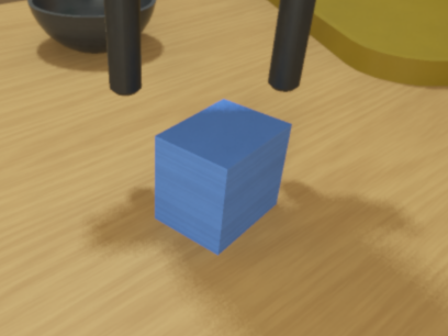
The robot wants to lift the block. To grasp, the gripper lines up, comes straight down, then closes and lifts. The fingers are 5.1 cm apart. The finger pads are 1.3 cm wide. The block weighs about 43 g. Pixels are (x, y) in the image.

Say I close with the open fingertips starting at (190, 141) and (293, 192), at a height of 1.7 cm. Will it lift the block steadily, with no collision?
Yes.
